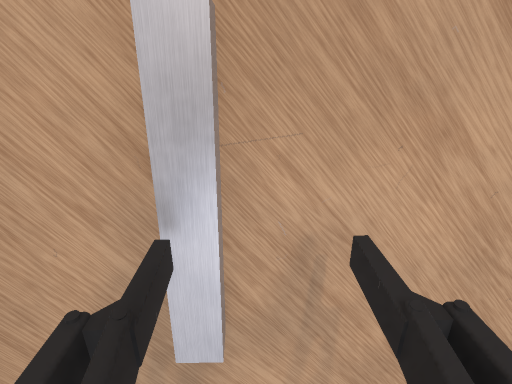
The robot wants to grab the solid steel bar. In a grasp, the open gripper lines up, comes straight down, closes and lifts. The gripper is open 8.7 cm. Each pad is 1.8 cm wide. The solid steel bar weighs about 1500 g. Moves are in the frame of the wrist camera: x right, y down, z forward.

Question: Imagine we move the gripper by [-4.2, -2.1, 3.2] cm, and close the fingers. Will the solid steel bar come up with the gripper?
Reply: Yes

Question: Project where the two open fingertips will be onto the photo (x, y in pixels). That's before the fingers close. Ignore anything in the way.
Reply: [113, 208] and [262, 205]

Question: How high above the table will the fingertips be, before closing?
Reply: 0.9 cm

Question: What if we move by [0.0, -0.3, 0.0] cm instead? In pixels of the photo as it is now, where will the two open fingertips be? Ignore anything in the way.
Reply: [171, 248] and [351, 244]

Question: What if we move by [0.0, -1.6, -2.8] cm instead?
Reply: [152, 227] and [372, 223]

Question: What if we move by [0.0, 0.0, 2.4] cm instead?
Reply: [183, 246] and [338, 242]

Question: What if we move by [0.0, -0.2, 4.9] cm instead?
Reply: [192, 237] and [328, 234]
